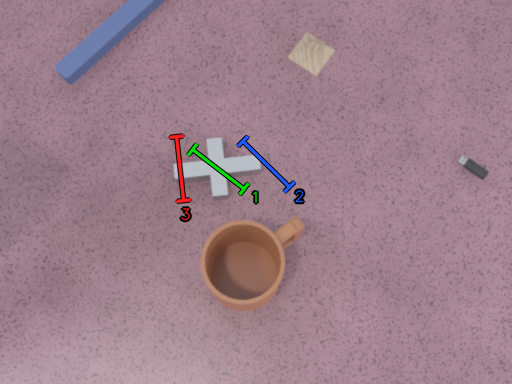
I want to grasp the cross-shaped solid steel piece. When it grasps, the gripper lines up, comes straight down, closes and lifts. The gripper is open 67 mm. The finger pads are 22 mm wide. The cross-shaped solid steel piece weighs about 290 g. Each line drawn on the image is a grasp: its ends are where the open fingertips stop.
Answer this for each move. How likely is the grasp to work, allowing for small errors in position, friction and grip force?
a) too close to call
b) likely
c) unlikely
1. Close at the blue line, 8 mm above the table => c
